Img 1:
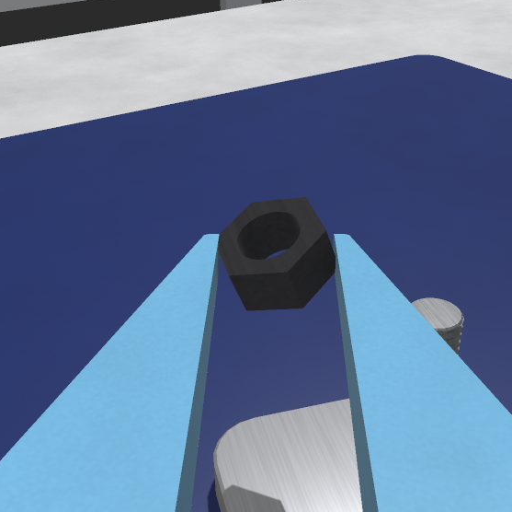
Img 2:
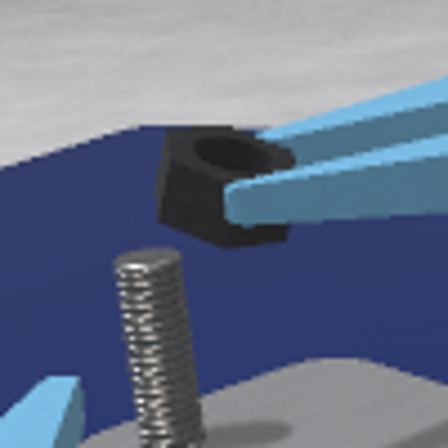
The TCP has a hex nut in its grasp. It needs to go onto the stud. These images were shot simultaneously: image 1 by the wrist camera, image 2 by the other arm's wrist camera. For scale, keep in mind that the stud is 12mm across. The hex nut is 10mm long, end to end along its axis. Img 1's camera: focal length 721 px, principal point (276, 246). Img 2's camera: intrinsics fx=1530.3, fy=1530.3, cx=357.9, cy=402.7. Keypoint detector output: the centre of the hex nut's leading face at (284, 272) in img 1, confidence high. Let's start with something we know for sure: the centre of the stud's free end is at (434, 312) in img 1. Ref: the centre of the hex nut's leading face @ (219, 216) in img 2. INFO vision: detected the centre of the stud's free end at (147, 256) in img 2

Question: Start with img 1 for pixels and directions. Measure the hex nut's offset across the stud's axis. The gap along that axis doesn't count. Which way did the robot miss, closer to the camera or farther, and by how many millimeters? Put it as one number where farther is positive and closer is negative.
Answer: -8 mm
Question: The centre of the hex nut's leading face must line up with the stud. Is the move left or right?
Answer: right
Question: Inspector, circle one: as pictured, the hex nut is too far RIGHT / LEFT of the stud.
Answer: Left
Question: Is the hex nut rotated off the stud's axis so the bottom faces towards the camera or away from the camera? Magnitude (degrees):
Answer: 15.9° away
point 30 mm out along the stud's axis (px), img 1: (452, 180)
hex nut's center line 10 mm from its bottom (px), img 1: (268, 235)
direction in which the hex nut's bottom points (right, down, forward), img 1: [0.30, 0.69, 0.66]
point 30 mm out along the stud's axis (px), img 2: (122, 78)
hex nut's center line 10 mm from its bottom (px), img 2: (232, 155)
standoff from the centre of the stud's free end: 12 mm
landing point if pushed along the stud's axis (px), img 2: (228, 295)
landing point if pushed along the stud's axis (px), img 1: (284, 323)
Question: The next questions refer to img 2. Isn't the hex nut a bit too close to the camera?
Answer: Yes
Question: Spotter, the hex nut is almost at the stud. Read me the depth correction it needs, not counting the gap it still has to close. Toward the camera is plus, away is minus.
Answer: -29 mm
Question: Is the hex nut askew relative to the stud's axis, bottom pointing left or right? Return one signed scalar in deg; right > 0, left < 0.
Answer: -17.3
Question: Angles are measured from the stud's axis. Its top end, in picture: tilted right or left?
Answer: right
